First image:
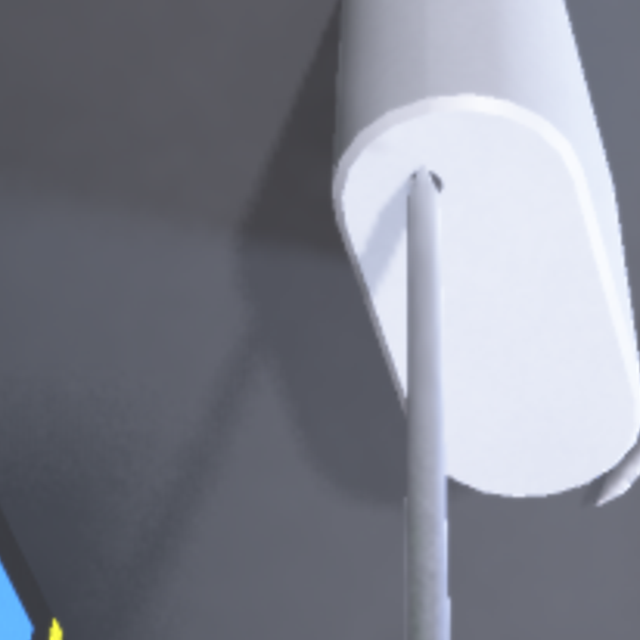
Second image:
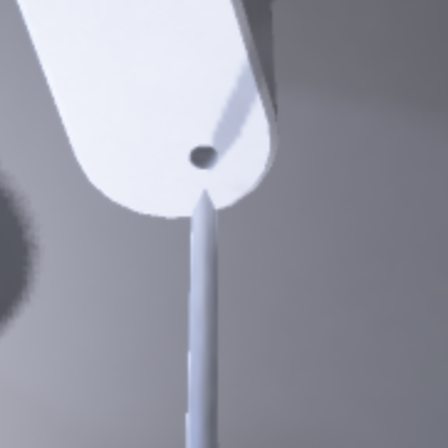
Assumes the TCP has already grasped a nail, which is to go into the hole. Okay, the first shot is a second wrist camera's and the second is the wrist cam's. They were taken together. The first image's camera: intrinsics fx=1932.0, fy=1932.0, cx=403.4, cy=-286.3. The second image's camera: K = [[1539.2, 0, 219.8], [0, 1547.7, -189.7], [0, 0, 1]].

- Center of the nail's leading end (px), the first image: (423, 166)
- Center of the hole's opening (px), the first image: (423, 185)
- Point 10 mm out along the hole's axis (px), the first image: (425, 285)
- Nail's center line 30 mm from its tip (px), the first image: (426, 521)
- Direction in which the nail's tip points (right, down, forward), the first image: [0.00, -0.46, 0.89]
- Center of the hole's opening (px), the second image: (204, 157)
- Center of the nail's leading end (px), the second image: (204, 190)
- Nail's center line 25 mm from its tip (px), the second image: (202, 411)
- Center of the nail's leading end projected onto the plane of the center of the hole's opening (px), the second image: (205, 181)
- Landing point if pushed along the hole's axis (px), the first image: (423, 155)
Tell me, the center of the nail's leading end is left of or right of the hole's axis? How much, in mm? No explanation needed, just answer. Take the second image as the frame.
Right, 0.1 mm
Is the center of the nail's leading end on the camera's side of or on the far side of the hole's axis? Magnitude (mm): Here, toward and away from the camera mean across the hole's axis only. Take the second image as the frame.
Far side, 2.7 mm
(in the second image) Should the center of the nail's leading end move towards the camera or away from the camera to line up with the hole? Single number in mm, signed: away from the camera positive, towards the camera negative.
-2.7
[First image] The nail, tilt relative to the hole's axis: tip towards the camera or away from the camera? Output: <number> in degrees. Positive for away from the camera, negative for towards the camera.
-1
